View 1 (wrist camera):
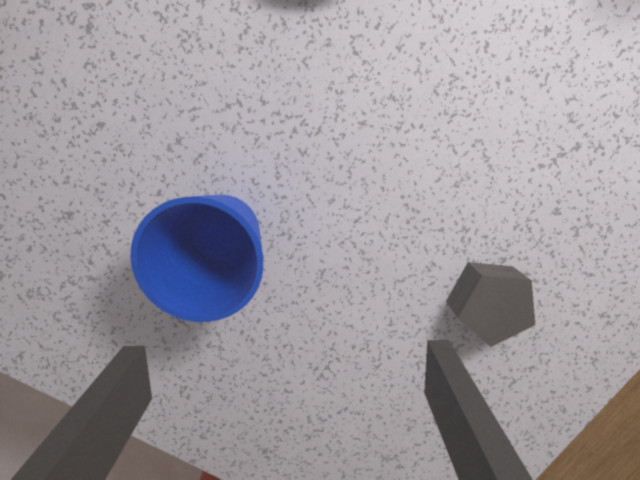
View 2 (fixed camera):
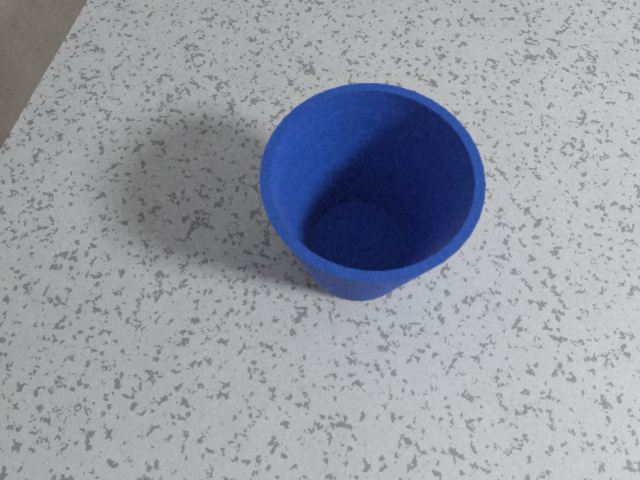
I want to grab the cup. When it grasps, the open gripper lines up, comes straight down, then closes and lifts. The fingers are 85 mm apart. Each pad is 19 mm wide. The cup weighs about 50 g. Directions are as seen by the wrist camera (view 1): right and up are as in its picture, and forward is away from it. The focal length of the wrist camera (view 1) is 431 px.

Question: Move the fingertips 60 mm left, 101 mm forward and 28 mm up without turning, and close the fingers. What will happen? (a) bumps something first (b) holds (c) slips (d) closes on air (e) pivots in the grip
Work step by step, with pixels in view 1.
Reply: Open fingertips: [113, 262] and [270, 259]
Their height above the table: 76 mm
Way in: clear.
Between the pads: nothing. They close 5 mm short of it.
Answer: d
